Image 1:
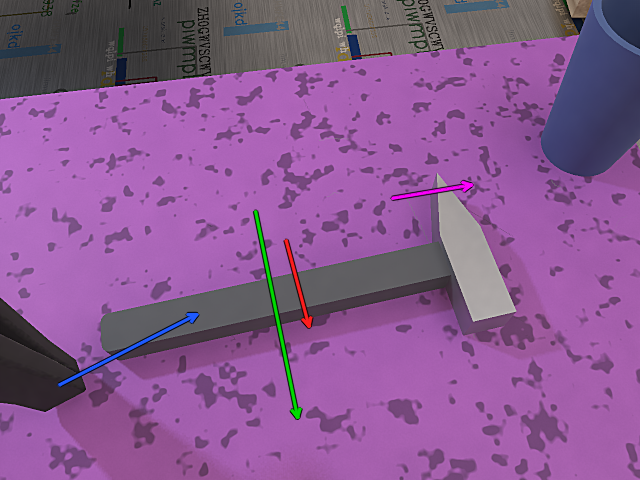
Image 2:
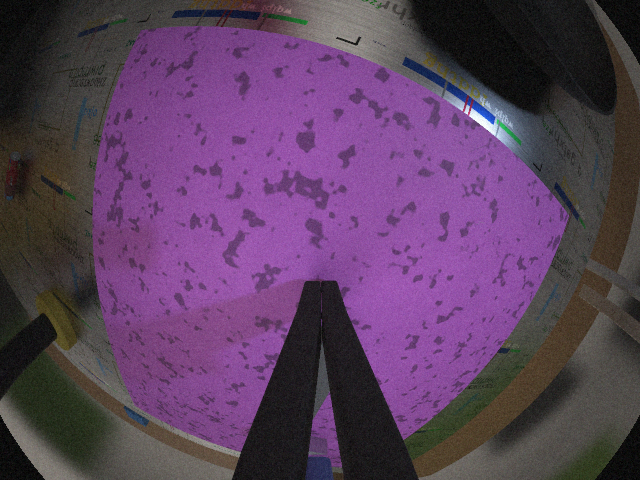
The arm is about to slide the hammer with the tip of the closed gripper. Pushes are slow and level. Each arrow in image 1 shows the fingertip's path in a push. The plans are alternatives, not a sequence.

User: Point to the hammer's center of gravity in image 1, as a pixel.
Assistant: [442, 267]

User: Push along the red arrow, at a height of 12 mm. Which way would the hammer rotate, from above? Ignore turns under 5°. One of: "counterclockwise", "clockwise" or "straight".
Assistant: counterclockwise

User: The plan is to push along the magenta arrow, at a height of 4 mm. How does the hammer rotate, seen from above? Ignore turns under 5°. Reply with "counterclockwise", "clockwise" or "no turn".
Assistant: clockwise
